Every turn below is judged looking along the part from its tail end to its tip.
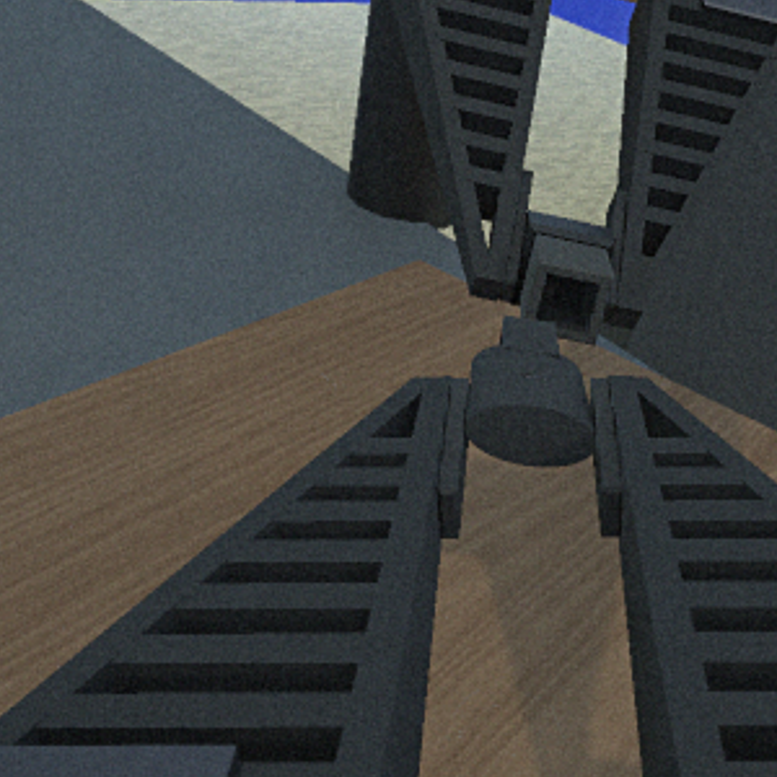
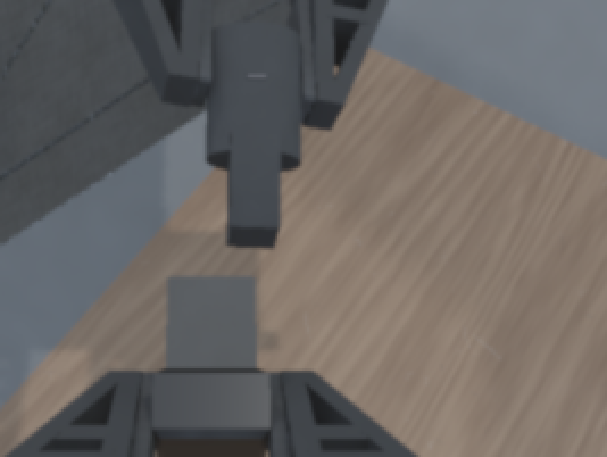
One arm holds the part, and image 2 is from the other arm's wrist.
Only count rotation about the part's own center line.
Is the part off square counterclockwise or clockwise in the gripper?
clockwise
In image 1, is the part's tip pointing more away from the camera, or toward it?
away
